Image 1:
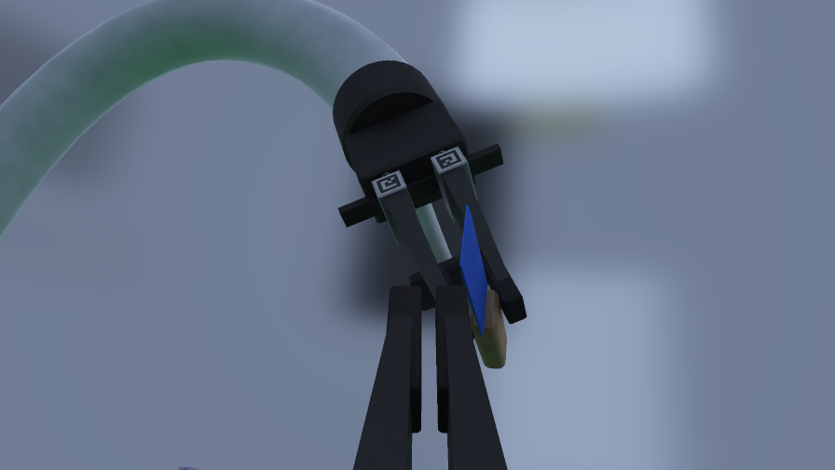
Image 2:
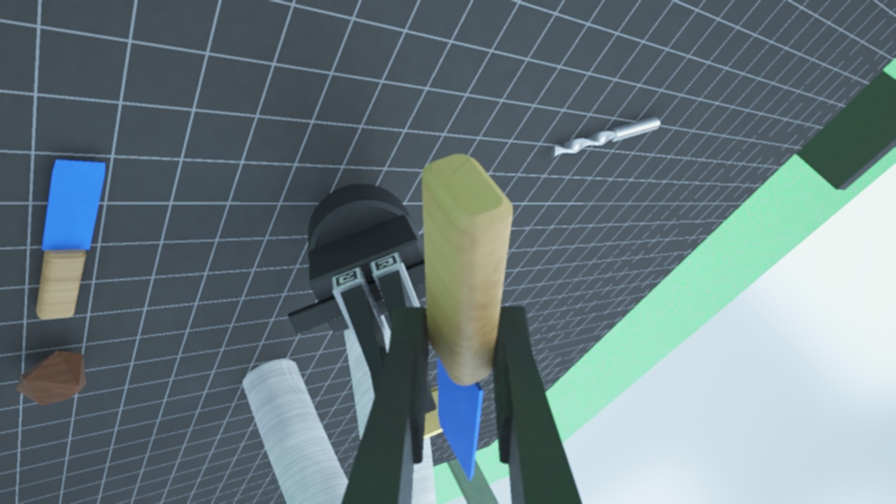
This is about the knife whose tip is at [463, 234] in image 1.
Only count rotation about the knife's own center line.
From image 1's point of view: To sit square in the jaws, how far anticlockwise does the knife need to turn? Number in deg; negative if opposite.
28
